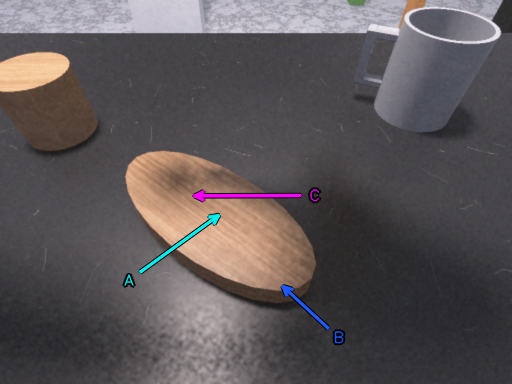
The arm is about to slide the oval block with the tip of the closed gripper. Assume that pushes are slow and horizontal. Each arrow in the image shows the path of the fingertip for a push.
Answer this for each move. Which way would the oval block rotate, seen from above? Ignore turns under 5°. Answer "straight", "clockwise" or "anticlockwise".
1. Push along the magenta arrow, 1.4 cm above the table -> anticlockwise
